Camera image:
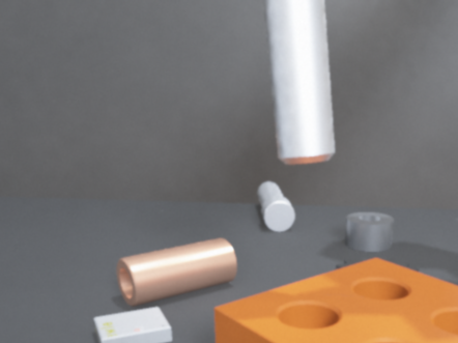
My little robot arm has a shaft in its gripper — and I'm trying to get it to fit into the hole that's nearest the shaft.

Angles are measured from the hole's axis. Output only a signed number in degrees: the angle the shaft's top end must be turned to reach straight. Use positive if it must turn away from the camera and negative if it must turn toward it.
-8
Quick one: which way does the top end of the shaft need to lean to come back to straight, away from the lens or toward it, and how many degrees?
Toward the lens, 8°
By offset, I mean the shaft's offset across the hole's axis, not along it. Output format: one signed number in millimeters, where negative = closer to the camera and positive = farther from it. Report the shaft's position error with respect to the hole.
9.8
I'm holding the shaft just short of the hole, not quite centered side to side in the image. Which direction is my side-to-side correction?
Rightward.
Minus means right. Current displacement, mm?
1.8 mm
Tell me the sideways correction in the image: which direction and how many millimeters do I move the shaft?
Right, 1.8 mm
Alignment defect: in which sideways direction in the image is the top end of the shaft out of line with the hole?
Left
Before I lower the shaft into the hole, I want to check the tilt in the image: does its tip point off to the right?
Yes
